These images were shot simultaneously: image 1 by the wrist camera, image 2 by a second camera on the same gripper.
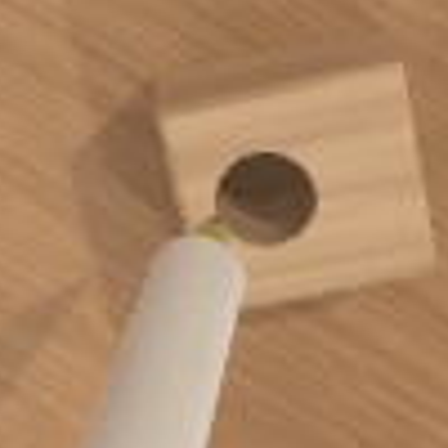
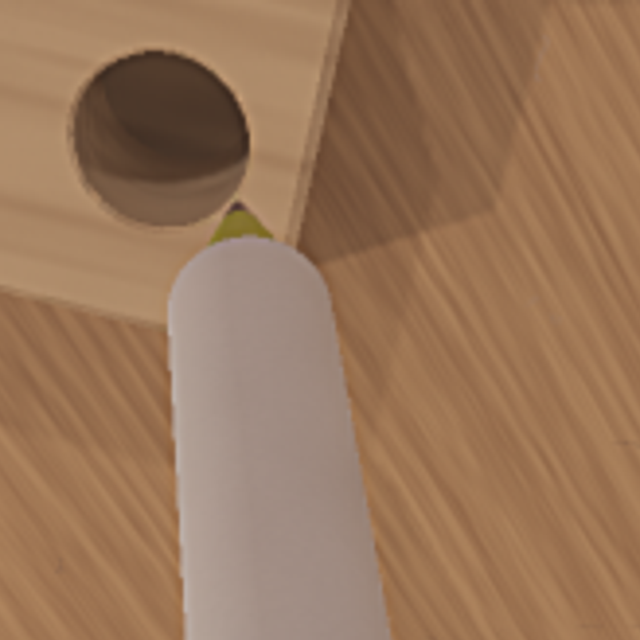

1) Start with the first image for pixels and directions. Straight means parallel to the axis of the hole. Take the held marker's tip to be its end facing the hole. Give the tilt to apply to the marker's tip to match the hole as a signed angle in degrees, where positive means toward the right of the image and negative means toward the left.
-8°
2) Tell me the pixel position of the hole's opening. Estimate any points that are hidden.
[265, 200]
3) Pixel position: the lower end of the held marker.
[215, 218]
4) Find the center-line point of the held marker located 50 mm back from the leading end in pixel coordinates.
[176, 344]
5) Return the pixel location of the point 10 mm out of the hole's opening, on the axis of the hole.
[268, 220]
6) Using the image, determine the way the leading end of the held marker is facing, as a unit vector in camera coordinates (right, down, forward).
[0.14, -0.58, 0.80]
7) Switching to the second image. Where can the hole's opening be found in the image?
[161, 142]
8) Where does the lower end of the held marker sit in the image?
[237, 207]
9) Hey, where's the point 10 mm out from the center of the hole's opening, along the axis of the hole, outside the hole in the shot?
[150, 174]
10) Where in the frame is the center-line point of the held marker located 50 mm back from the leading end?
[263, 431]
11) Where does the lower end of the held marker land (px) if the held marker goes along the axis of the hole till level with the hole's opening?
[244, 180]
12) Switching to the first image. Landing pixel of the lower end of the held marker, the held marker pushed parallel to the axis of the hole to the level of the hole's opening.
[214, 202]
